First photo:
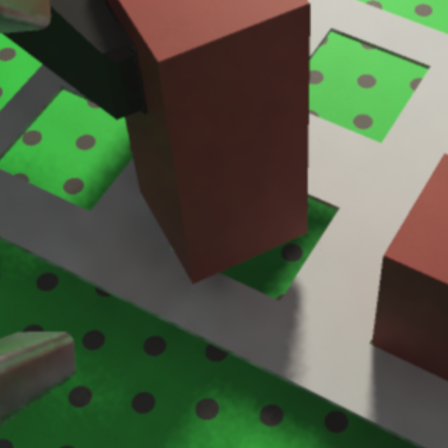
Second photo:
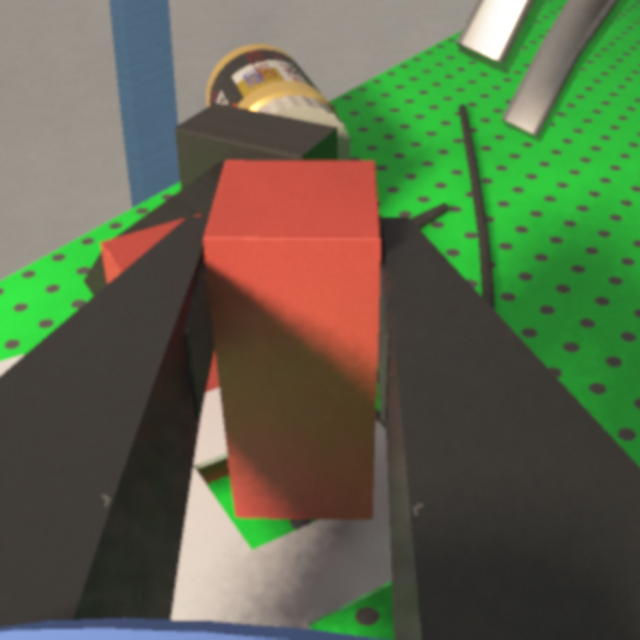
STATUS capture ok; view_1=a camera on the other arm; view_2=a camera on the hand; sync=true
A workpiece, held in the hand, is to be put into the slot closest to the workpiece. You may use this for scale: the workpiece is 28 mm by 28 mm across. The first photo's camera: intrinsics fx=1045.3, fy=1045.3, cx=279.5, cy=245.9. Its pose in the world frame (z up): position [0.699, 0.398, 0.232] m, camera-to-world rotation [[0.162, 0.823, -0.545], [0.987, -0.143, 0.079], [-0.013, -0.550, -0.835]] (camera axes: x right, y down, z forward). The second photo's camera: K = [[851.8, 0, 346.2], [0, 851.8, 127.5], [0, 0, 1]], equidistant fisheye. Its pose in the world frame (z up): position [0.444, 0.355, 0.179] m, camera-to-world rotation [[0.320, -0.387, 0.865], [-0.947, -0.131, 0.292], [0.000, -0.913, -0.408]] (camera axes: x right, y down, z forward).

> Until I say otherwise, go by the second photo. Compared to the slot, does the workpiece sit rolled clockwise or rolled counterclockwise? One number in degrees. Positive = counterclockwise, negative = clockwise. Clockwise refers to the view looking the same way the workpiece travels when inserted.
-32.9
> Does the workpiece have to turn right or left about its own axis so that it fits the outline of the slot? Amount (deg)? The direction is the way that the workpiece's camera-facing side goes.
Right, 32.9°
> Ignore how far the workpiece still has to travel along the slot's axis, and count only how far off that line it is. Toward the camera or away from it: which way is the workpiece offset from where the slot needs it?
Toward
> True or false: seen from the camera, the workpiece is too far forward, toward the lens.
True
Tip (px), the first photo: (222, 212)
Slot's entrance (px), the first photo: (255, 228)
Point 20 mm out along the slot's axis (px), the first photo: (252, 175)
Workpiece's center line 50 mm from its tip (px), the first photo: (206, 56)
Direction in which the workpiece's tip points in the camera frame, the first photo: [0.01, 0.55, 0.83]
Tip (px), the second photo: (306, 471)
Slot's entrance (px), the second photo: (278, 482)
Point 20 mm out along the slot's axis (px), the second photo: (273, 419)
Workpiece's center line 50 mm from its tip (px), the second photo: (298, 283)
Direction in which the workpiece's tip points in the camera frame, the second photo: [0.00, 0.91, 0.41]
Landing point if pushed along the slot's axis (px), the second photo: (307, 492)
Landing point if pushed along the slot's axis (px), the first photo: (224, 230)
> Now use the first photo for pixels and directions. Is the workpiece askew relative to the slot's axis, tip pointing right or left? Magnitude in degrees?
0.0°
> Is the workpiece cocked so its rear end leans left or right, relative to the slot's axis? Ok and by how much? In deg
0.0°
